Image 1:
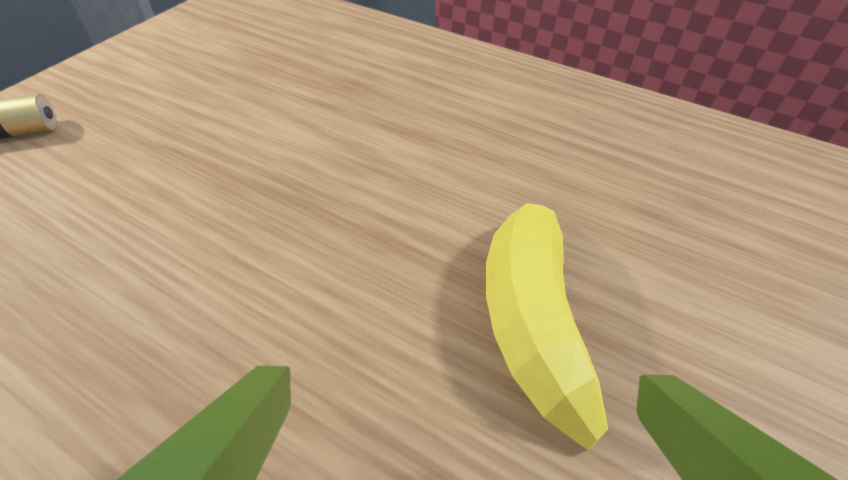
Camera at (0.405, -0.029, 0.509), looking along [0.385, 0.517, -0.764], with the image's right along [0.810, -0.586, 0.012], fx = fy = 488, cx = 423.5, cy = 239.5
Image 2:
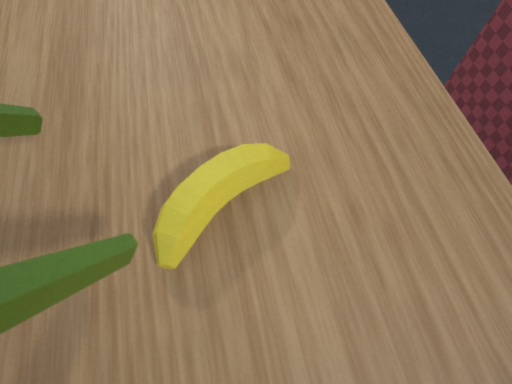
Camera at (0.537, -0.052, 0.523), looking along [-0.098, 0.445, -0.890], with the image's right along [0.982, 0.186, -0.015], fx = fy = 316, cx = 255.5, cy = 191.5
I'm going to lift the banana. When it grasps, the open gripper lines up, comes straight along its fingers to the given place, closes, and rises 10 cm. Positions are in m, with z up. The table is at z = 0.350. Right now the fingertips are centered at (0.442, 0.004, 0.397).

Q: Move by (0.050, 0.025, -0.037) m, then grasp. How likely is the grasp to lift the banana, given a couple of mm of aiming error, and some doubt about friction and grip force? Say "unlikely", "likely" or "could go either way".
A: likely
